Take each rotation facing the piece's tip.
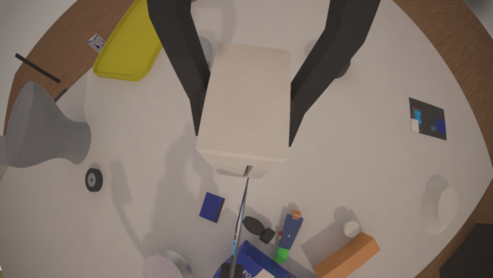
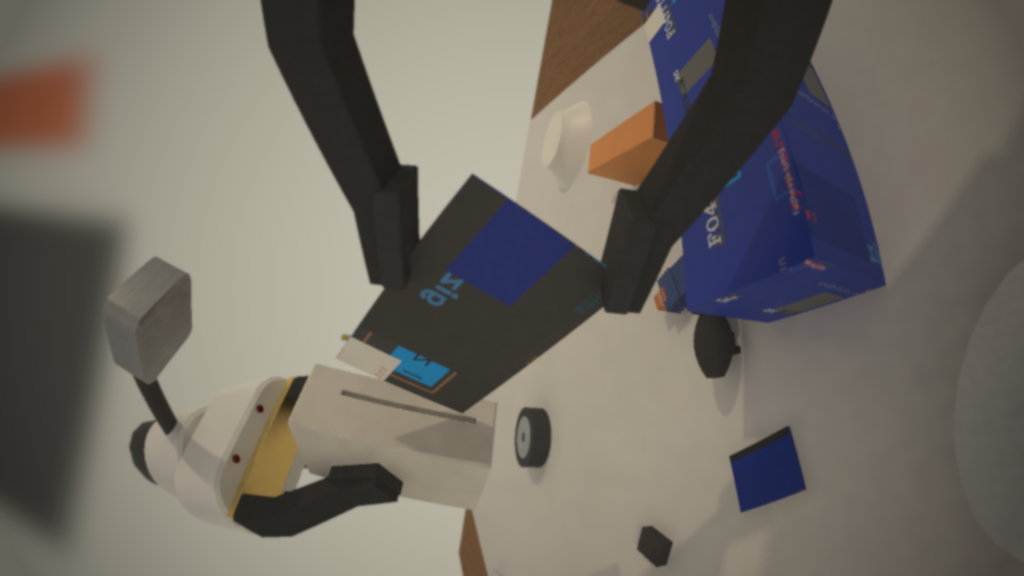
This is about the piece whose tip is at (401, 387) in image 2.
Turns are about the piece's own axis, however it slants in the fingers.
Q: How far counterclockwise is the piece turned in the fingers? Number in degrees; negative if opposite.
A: -5
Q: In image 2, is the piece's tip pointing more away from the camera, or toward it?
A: away
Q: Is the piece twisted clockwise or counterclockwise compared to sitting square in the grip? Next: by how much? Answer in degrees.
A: clockwise, 5°
